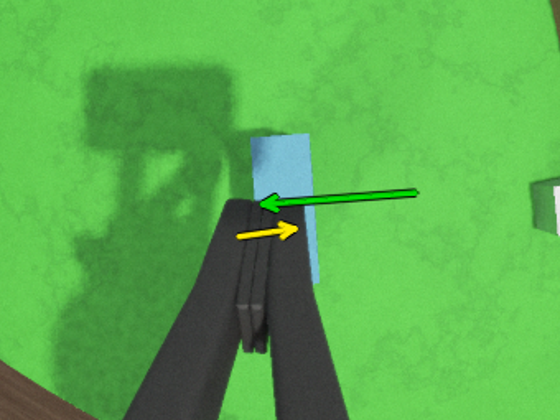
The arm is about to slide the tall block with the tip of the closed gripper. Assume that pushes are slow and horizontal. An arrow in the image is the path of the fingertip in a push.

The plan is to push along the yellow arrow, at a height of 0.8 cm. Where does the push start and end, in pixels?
From [239, 236] to [294, 228]

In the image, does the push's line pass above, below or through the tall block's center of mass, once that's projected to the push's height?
Below it

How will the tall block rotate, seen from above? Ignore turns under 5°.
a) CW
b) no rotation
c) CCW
c
